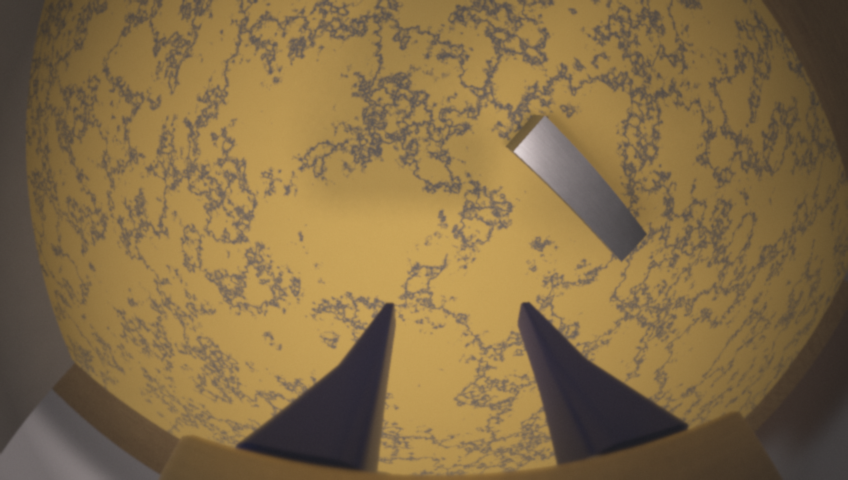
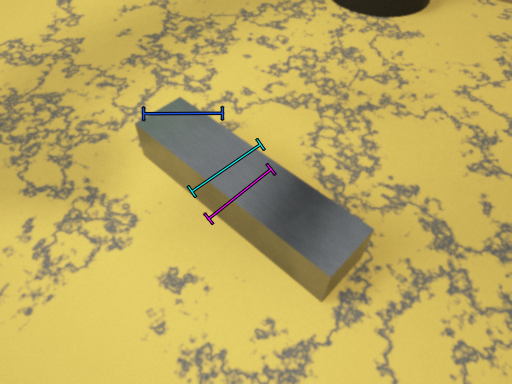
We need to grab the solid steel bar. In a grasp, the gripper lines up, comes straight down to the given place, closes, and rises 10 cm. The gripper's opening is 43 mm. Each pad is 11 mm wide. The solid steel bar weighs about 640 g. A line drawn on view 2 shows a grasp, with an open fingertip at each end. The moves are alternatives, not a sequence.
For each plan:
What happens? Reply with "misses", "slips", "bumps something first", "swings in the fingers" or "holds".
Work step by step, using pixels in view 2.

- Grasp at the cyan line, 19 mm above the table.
Open fingertips: (191, 191) and (260, 144)
Way in: clear.
The fingers overlap it by 4 mm from their tips.
Width at the pads: 29 mm
Once gripped, the pads press on it head-on.
Weight: about 640 g
Center of mass: (242, 186), 9 mm horizontally from the middle of where it's gripped
The pads can hold that.
Answer: holds

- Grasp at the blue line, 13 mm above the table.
Open fingertips: (143, 113) and (222, 113)
Way in: clear.
The fingers overlap it by 10 mm from their tips.
They meet a corner or a slope.
That's too steep for friction to hold.
Answer: slips
